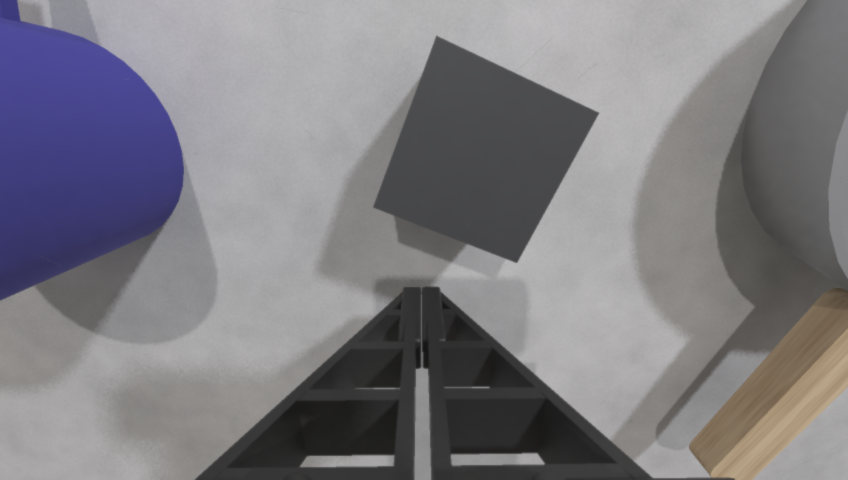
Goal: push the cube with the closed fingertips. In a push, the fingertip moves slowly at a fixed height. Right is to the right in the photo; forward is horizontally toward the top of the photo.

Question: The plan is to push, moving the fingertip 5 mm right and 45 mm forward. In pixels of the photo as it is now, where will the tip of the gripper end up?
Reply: (435, 178)

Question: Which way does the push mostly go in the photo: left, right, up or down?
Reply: up

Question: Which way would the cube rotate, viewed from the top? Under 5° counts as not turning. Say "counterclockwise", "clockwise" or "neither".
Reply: clockwise
